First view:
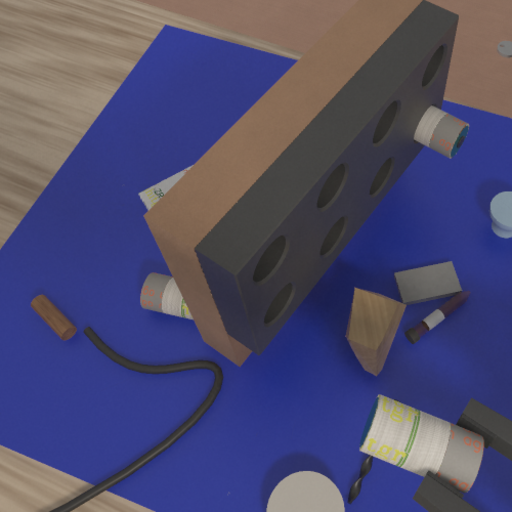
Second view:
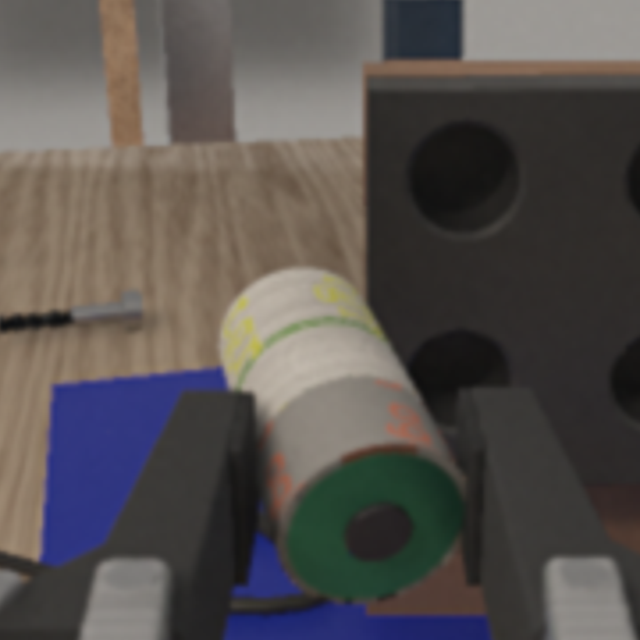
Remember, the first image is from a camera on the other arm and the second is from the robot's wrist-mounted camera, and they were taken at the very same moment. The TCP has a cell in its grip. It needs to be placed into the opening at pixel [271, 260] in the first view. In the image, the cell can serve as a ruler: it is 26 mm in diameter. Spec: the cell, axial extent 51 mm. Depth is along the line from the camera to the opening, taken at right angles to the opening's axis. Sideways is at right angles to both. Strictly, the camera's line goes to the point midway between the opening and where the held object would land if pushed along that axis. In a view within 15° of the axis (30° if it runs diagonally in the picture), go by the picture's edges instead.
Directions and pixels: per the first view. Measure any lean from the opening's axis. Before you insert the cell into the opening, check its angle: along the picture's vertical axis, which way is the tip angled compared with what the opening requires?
Down

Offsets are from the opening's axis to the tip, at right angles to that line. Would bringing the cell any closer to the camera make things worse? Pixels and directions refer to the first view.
Yes

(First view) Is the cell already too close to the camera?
Yes

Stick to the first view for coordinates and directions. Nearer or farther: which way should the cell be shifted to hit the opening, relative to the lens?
Farther

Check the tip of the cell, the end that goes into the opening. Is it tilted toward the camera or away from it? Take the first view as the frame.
Toward the camera

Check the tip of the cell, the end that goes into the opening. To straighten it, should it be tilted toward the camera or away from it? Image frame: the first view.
Away from it

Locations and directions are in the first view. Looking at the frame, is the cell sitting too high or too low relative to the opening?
Too low
